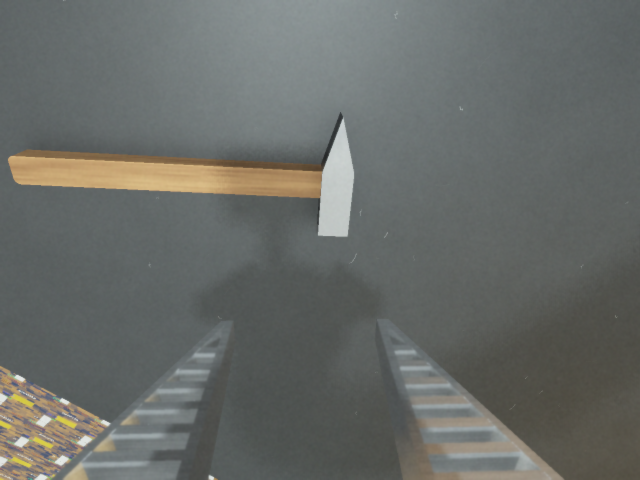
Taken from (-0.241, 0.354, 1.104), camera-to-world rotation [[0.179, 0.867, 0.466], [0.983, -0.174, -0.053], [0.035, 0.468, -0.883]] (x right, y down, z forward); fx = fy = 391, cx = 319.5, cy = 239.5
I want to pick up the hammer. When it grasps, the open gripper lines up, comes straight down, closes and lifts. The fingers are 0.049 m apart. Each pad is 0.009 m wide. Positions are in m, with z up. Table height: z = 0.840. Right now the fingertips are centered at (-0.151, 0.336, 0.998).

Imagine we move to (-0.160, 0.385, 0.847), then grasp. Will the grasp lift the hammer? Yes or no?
No

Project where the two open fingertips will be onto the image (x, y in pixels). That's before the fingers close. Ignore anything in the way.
(337, 156) and (409, 157)

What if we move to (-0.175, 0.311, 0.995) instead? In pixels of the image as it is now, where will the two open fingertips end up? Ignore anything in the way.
(141, 282) and (290, 281)

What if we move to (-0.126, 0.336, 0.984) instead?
(257, 355) and (377, 353)

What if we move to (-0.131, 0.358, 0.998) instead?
(308, 362) and (440, 360)

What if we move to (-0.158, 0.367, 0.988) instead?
(317, 282) and (453, 281)

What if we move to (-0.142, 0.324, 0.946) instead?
(232, 275) and (335, 275)

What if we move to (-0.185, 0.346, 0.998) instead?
(233, 240) and (394, 239)

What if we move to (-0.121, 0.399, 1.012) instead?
(430, 393) and (570, 390)
